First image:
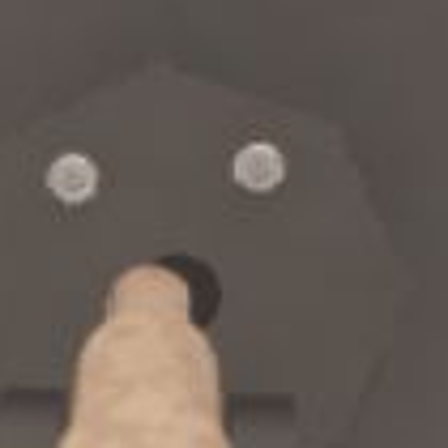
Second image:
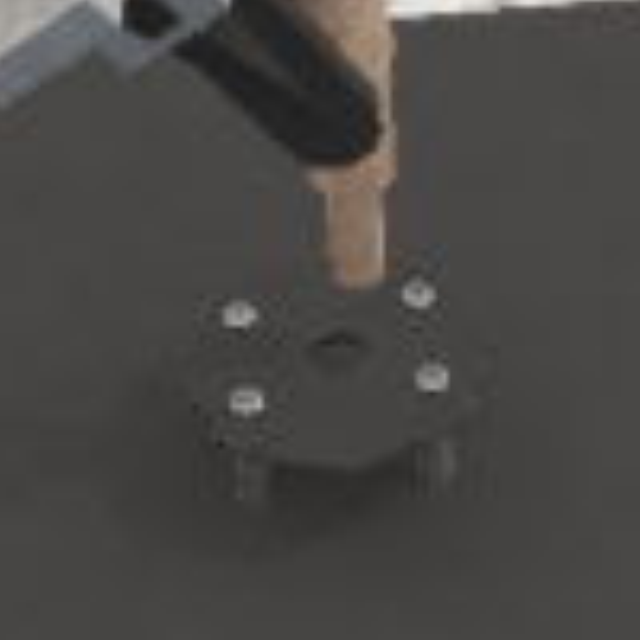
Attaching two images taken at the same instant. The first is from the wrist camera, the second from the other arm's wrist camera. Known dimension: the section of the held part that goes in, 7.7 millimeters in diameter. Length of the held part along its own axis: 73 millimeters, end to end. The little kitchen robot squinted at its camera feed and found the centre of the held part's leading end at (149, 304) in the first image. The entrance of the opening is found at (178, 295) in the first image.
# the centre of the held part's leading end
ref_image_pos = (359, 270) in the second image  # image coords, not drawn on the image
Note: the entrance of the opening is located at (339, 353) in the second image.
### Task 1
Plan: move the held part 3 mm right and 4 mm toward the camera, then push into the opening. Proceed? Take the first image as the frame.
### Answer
No. That move goes the wrong way. Shift the held part 3 mm right and 4 mm away from the camera. Then slide it straight in.
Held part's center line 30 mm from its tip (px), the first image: (146, 430)
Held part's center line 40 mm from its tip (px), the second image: (343, 47)
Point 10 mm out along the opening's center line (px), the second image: (335, 304)
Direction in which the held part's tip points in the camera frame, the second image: [0.02, 0.77, 0.63]
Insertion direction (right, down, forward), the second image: [0.03, 0.78, 0.62]
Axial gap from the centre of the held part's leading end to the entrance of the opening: 14 mm
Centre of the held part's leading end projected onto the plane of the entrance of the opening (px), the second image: (363, 340)
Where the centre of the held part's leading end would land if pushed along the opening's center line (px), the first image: (153, 259)
